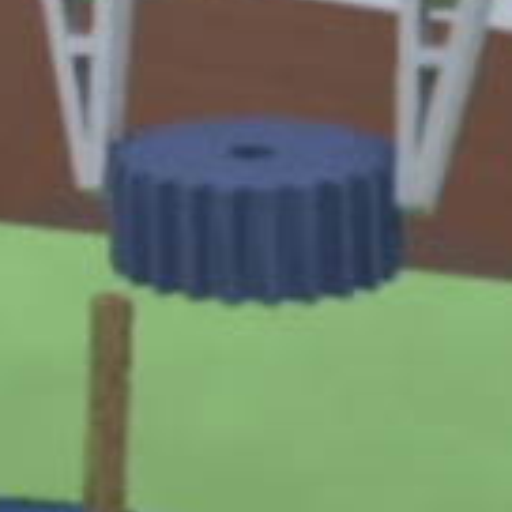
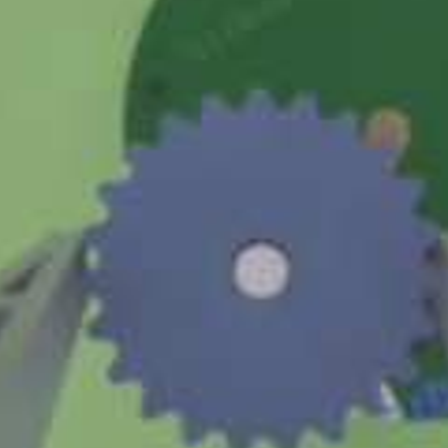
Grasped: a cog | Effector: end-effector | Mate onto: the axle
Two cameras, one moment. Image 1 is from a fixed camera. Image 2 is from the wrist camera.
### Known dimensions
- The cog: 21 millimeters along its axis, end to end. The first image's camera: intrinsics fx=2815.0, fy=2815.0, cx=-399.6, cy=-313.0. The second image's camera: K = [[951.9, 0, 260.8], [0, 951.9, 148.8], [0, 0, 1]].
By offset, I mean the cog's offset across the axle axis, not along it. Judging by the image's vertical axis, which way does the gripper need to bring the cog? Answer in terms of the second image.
Up

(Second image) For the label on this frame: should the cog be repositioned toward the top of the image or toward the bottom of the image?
Top

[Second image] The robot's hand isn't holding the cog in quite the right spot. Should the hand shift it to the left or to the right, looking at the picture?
It should shift it to the right.

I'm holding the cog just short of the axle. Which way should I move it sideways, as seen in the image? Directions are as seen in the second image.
Right.

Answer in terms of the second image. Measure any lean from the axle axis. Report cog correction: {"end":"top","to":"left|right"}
{"end":"top","to":"left"}
